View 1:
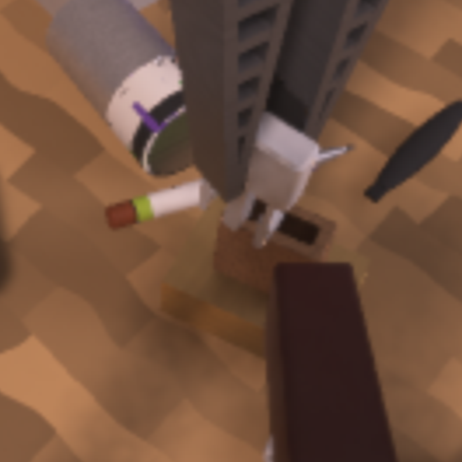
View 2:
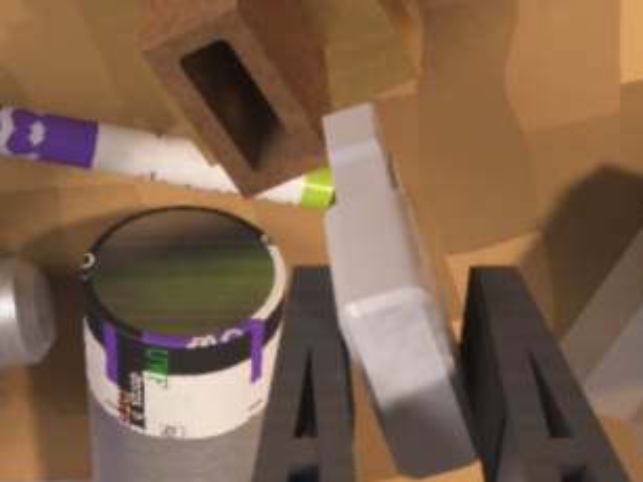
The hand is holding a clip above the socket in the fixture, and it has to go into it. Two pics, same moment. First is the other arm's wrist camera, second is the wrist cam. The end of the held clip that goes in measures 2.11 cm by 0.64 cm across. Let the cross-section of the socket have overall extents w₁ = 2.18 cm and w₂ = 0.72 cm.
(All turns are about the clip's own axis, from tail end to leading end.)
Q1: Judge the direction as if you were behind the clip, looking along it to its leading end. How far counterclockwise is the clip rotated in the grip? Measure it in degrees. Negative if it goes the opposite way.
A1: 20
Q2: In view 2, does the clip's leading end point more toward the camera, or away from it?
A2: away
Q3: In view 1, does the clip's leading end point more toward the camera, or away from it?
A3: away
